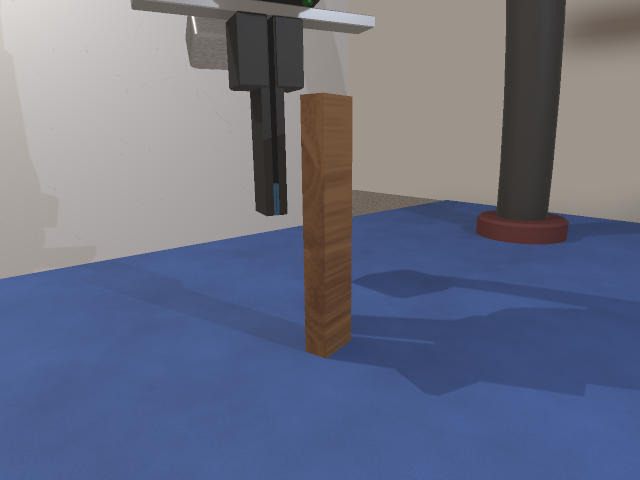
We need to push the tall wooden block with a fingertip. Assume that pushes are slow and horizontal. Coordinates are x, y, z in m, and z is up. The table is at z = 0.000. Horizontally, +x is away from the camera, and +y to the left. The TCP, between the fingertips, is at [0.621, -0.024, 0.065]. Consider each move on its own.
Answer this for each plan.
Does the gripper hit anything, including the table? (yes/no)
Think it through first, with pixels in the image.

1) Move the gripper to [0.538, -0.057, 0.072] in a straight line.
Path of the gripper's tip: [271, 212] to [333, 231]
Height above the table: 0.065 m to 0.072 m
After 0.034 m, a finger hits the tall wooden block at [305, 95].
Answer: yes

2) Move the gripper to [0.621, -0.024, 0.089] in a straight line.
Path of the gripper's tip: [271, 212] to [269, 169]
Height above the table: 0.065 m to 0.089 m
Nothing is in the way.
Answer: no

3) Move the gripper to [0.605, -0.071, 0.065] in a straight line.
Path of the gripper's tip: [271, 212] to [356, 217]
Height above the table: 0.065 m to 0.065 m
After 0.035 m, a finger hits the tall wooden block at [331, 218].
Answer: yes

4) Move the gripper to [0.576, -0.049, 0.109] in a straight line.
Path of the gripper's tip: [271, 212] to [311, 128]
Height above the table: 0.065 m to 0.109 m
After 0.042 m, a finger hits the tall wooden block at [311, 96].
Answer: yes
